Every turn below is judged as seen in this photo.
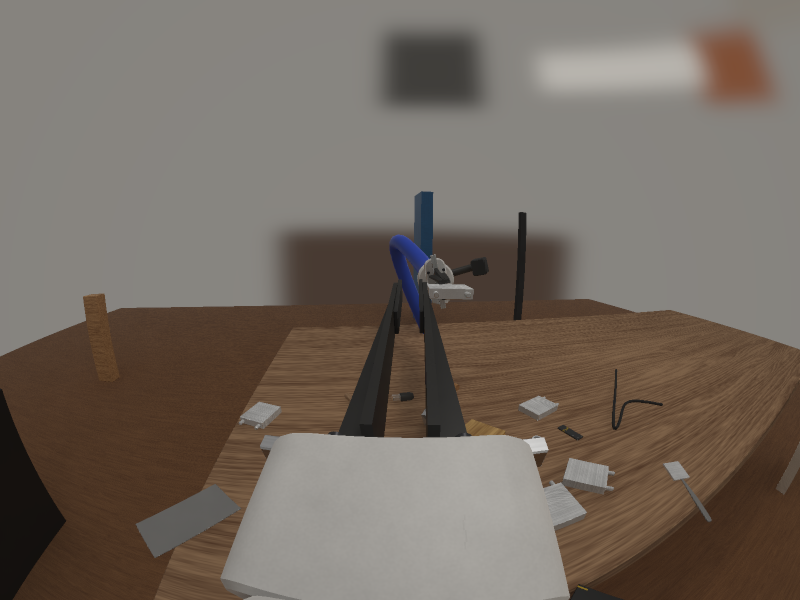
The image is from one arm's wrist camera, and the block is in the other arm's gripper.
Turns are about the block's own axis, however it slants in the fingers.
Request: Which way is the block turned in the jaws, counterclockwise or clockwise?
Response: clockwise
